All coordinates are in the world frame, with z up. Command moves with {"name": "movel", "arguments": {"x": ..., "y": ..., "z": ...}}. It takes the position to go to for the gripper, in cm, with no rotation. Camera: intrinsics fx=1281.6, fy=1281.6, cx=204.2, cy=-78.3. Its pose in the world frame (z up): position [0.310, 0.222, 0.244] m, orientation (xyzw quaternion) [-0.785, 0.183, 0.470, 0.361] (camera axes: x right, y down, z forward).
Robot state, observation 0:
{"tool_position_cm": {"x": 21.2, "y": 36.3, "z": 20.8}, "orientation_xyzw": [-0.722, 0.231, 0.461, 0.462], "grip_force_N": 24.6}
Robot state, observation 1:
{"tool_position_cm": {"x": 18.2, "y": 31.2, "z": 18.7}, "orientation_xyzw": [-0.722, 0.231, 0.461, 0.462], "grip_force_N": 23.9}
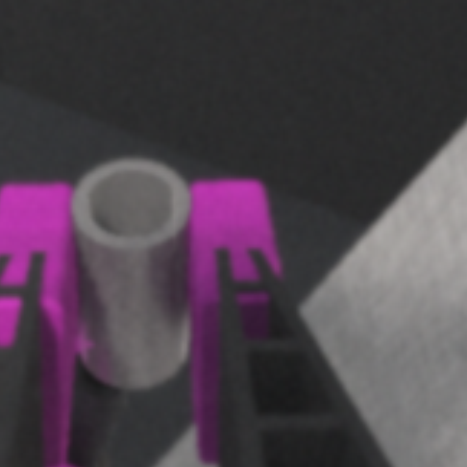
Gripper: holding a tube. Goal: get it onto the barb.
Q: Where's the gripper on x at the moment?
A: 18.2 cm
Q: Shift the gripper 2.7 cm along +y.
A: {"name": "movel", "arguments": {"x": 18.2, "y": 33.9, "z": 18.7}}
